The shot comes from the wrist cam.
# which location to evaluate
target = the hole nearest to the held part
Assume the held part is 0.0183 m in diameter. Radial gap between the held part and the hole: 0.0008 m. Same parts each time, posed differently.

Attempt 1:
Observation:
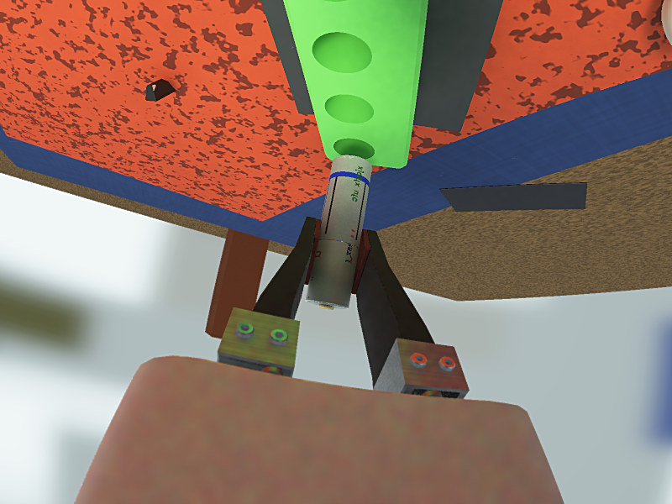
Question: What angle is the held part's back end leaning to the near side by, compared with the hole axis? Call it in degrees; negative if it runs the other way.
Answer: 0
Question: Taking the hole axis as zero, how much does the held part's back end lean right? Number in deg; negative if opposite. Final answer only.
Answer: 0
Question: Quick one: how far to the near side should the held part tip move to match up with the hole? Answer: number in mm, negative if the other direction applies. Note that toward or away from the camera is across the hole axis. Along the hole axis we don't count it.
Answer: -2.8
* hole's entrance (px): x=354, y=149
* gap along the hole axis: 9.4 mm

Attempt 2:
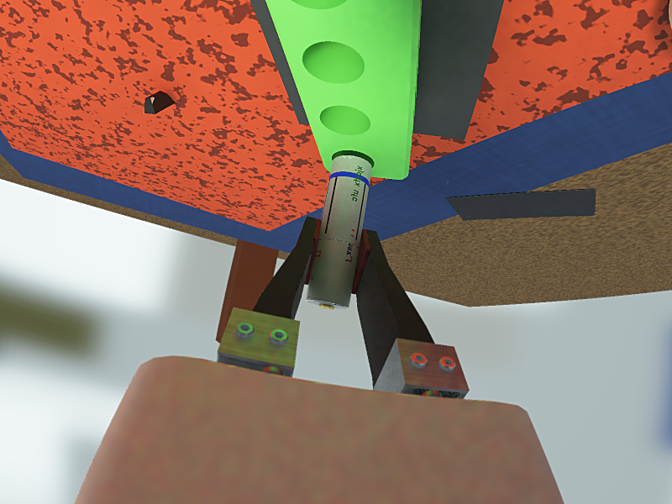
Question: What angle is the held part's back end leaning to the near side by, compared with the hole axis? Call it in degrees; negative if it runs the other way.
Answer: 0
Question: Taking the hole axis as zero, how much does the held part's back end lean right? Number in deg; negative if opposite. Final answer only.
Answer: 0
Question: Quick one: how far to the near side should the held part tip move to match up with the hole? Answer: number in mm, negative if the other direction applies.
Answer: 0.0
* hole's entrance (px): x=352, y=161
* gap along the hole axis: 1.7 mm

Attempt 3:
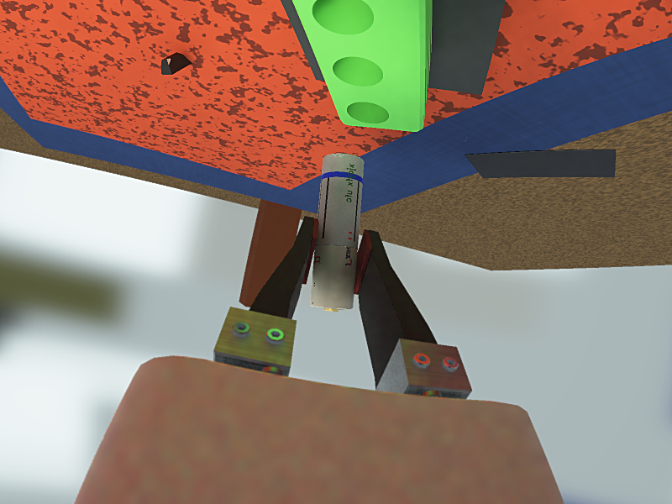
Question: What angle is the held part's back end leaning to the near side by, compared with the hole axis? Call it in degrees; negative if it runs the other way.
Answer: -2
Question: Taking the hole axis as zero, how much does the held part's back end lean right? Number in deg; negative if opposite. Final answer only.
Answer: 6
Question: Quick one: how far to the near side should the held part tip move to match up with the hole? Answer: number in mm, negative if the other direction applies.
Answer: 1.5
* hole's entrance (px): x=367, y=113
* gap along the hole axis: 25.1 mm

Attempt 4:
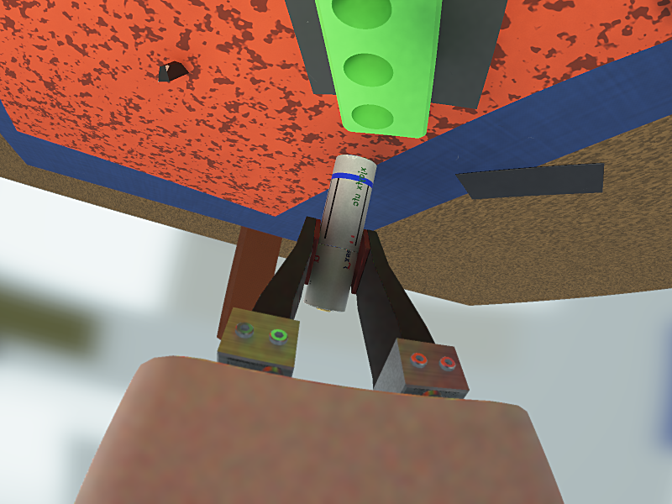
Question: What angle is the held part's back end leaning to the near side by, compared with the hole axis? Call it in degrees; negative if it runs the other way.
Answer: -11
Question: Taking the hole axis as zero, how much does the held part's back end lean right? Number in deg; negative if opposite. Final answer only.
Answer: -3
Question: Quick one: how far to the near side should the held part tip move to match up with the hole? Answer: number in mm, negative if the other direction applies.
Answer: 1.2
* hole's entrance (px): x=372, y=117
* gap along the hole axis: 24.4 mm

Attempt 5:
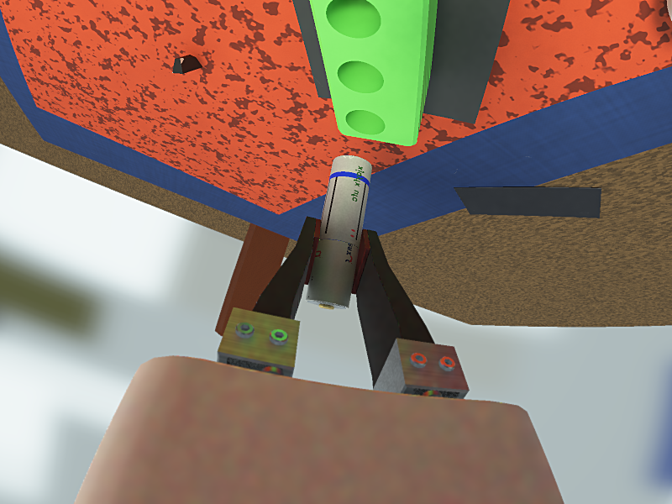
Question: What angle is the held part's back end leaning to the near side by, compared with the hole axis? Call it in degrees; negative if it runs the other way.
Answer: -1
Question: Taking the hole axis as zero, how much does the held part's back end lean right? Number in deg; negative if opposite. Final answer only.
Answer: 6
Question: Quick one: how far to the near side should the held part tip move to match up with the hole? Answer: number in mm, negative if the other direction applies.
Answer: 0.1
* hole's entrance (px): x=365, y=122
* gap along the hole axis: 24.6 mm

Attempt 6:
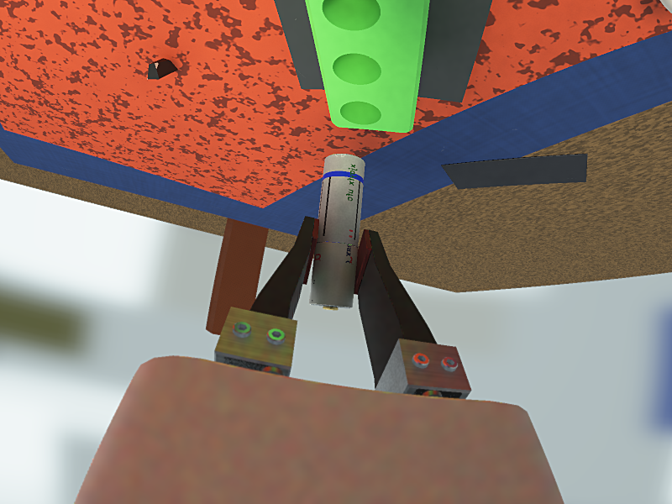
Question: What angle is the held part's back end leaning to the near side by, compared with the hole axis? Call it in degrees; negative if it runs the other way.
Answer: -3
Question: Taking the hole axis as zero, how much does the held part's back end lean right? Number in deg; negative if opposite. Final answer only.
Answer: 3
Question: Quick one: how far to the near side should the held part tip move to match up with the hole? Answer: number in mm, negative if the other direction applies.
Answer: 1.2
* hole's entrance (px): x=360, y=113
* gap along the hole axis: 26.8 mm

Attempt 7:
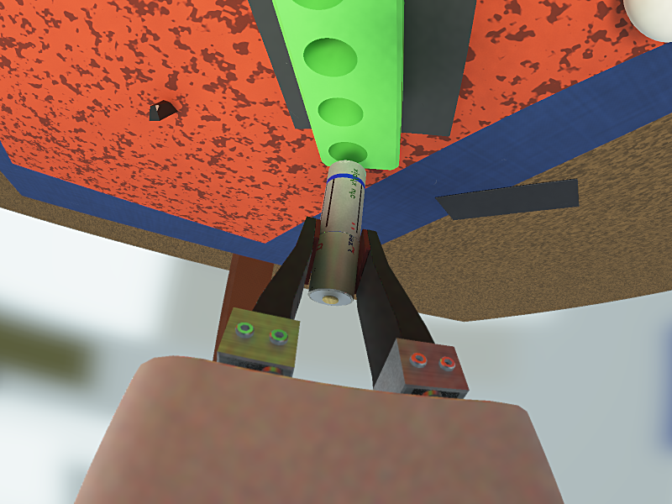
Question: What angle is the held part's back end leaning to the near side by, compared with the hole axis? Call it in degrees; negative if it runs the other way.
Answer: 11
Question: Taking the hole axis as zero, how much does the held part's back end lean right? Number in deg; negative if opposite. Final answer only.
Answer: 0
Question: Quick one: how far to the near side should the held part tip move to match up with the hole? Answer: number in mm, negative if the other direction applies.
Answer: -2.7
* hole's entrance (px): x=347, y=153
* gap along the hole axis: 12.8 mm

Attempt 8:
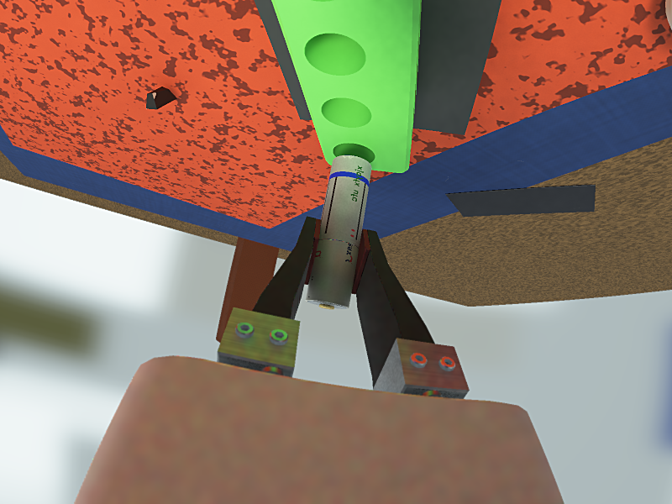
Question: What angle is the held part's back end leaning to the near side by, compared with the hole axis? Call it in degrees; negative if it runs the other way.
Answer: 0
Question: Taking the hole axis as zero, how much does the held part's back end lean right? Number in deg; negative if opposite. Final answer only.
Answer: 0
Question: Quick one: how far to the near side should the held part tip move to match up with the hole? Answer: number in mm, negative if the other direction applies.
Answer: 0.0
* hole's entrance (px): x=353, y=154
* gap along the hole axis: 5.4 mm
